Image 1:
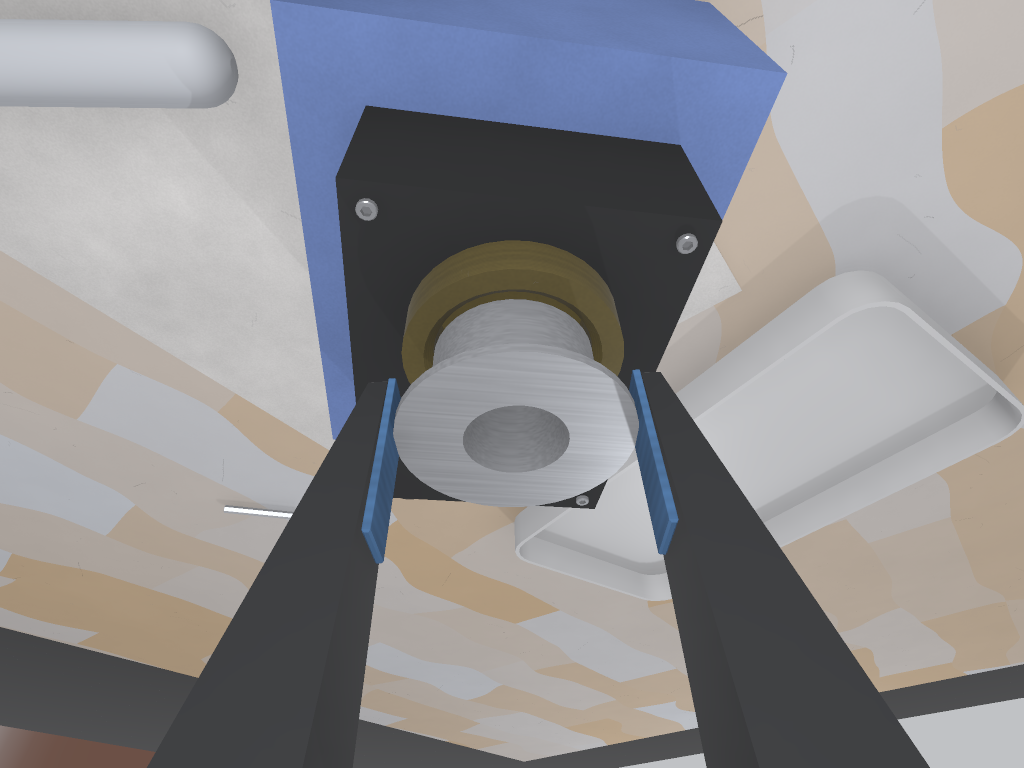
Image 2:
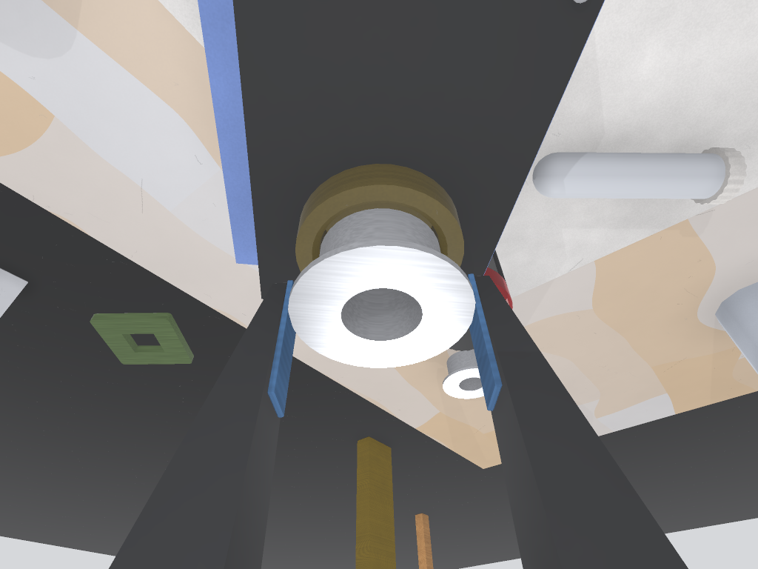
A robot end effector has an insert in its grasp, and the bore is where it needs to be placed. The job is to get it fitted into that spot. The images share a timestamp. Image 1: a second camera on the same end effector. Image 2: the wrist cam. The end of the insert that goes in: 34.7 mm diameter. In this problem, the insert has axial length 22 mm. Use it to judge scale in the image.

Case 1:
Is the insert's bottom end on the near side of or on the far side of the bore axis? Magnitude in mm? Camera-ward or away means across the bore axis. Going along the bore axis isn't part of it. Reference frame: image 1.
0.0 mm
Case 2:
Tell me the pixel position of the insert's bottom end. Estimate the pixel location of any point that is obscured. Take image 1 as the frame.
(513, 362)
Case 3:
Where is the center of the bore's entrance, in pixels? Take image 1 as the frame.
(513, 362)
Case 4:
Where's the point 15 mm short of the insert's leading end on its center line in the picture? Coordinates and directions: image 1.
(515, 414)
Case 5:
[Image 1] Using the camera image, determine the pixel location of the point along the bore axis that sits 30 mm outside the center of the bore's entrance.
(517, 475)
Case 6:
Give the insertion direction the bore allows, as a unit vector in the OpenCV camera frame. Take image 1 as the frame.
[-0.02, -0.72, 0.70]
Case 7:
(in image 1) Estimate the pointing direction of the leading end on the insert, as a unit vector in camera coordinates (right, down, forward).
[-0.02, -0.72, 0.70]
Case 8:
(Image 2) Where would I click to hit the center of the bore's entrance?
(379, 257)
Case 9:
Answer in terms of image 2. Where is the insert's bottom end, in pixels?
(379, 257)
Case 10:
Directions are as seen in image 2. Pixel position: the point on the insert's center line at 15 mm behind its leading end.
(381, 296)
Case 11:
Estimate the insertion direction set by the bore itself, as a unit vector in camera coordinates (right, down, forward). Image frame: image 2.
[-0.01, -0.72, 0.70]
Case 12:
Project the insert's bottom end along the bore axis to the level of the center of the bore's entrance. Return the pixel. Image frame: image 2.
(379, 257)
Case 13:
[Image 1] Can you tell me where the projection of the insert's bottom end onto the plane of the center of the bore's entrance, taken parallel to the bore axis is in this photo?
(513, 362)
